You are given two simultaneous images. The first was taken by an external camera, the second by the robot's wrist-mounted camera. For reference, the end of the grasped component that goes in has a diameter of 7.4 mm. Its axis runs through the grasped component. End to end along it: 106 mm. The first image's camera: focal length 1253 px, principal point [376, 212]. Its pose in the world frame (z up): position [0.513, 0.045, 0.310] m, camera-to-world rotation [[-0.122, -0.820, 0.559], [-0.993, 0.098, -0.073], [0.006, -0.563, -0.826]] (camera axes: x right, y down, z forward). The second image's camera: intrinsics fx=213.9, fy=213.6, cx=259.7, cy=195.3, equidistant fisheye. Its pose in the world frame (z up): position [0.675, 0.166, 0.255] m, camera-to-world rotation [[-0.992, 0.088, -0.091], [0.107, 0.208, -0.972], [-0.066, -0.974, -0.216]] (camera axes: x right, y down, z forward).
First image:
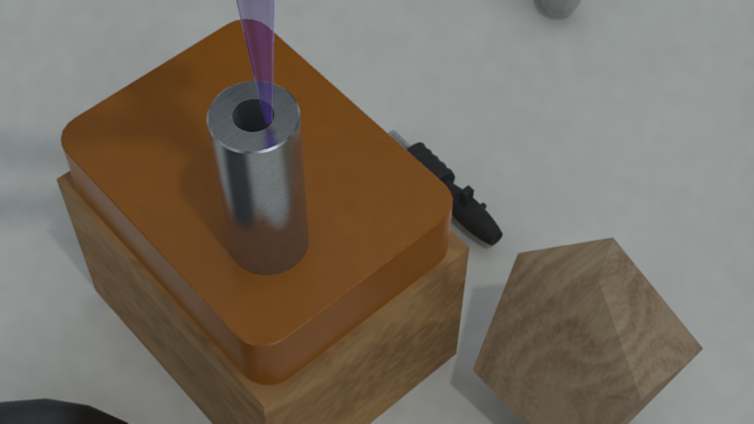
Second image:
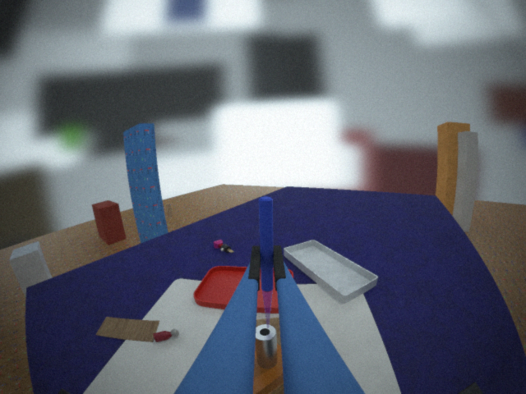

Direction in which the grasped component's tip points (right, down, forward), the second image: [0.03, 0.98, 0.21]
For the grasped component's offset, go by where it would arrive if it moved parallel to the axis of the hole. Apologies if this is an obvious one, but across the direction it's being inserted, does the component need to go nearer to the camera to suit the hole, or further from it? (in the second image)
nearer
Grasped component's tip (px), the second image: [267, 327]
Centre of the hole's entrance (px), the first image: [253, 115]
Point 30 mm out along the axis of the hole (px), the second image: [262, 305]
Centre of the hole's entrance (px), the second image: [264, 332]
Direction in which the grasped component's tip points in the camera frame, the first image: [-0.01, 0.53, 0.85]
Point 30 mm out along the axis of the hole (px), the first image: [240, 7]
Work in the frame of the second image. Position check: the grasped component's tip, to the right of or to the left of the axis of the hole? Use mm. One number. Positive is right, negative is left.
2.7
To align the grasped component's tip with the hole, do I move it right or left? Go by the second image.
Left
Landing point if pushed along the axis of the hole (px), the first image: [268, 125]
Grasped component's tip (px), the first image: [268, 120]
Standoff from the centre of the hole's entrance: 1.5 mm
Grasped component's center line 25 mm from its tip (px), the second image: [267, 305]
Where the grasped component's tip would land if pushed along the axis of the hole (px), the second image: [268, 329]
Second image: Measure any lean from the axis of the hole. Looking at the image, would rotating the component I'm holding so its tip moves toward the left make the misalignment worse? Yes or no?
Yes
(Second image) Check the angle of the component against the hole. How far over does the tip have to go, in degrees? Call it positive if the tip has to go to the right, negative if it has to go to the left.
+2°
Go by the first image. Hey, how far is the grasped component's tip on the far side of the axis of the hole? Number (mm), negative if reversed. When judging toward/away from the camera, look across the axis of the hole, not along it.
-3.0
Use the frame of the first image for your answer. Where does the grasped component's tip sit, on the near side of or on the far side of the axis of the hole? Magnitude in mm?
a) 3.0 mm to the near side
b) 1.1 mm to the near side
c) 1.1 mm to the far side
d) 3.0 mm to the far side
a
